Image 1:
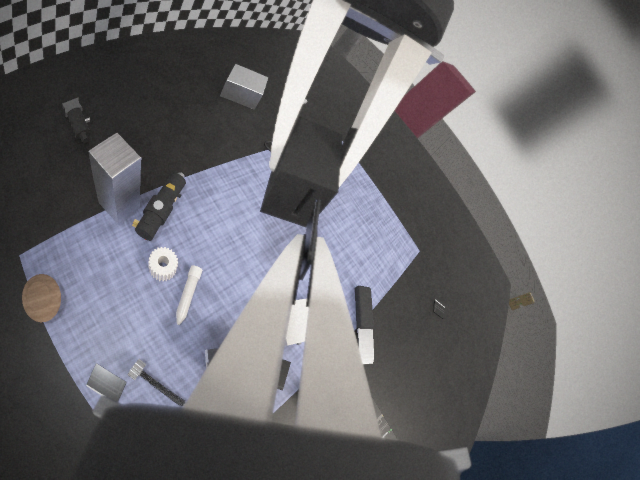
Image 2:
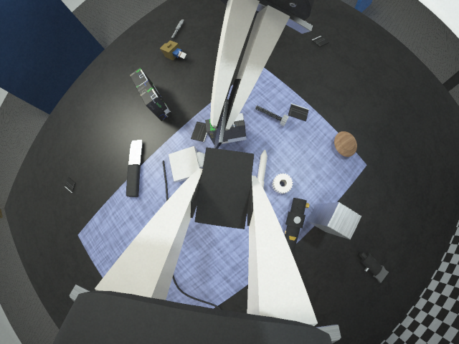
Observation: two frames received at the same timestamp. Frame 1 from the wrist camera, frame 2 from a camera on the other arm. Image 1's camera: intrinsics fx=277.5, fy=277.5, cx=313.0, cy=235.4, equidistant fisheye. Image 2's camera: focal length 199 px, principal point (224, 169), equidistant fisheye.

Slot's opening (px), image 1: (303, 203)
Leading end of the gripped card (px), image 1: (313, 213)
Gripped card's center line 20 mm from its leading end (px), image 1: (308, 247)
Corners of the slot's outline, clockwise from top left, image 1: (310, 188), (315, 190), (296, 215), (292, 214)
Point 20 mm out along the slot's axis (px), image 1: (297, 235)
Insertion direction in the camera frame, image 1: [0.11, -0.85, 0.52]
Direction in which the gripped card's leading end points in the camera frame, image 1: [0.11, -0.85, 0.52]
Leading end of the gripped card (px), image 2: (217, 147)
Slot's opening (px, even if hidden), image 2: (224, 156)
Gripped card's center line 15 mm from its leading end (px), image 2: (220, 127)
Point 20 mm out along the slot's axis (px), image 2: (228, 129)
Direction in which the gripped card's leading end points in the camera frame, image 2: [-0.14, 0.98, -0.17]
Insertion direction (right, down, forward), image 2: [-0.14, 0.98, -0.17]
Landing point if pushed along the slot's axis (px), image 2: (216, 154)
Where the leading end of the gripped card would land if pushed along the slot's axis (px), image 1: (314, 205)
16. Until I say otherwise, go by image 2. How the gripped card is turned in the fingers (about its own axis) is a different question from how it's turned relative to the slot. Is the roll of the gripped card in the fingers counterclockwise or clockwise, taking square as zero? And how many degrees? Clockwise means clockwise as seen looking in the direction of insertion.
8° clockwise
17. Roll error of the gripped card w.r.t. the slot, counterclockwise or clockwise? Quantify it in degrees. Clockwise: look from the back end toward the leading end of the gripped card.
12° counterclockwise
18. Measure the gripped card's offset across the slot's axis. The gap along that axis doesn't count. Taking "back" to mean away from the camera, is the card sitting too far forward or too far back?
too far forward
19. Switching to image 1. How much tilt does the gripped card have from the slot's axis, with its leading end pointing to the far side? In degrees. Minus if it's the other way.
0
